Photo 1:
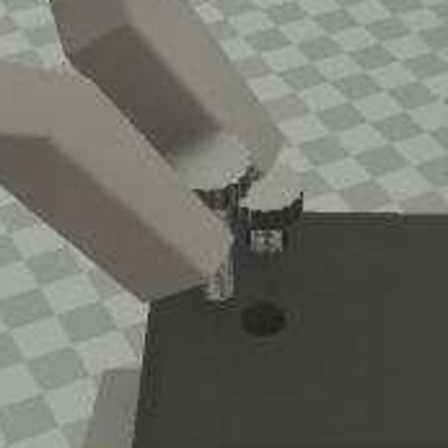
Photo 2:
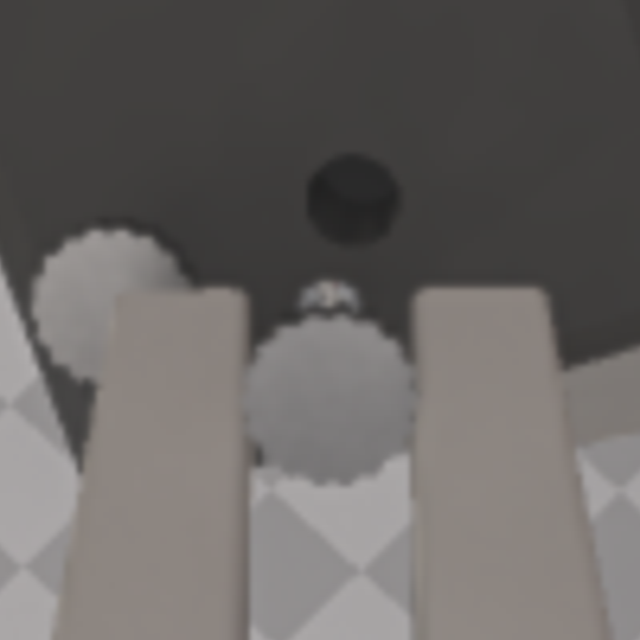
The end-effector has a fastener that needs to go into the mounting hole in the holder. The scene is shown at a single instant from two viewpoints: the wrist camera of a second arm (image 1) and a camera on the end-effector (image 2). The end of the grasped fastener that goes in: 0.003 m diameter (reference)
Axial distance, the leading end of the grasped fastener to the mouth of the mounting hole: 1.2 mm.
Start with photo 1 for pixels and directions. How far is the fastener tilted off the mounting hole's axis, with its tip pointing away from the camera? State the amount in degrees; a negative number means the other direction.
+4

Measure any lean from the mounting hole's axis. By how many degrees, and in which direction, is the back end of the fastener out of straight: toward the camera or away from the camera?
4°, toward the camera

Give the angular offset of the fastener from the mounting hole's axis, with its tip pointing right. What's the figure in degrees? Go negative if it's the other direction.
0

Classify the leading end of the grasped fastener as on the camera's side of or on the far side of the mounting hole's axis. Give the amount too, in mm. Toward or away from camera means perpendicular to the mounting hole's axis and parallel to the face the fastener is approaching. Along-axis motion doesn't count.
3 mm to the far side

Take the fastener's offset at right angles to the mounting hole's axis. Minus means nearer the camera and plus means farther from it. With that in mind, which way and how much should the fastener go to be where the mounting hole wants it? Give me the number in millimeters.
-3 mm

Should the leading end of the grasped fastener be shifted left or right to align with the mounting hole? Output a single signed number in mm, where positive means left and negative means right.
-4

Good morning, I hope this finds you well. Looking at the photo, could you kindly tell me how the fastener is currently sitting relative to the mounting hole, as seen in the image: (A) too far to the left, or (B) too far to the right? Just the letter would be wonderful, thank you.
A
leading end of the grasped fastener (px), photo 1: (217, 289)
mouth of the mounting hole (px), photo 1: (262, 319)
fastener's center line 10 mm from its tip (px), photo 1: (212, 214)
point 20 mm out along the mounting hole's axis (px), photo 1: (257, 147)
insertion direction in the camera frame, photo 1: [-0.01, 0.59, 0.81]
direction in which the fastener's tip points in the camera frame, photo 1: [-0.01, 0.53, 0.85]
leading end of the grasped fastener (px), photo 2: (330, 312)
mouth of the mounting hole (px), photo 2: (353, 201)
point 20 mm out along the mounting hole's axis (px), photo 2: (324, 308)
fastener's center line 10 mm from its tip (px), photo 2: (330, 363)
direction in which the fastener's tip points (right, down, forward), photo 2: [0.00, -0.28, 0.96]
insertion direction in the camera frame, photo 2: [0.07, -0.31, 0.95]
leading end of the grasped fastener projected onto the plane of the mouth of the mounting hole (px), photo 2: (331, 305)
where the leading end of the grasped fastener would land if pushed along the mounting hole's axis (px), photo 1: (218, 298)
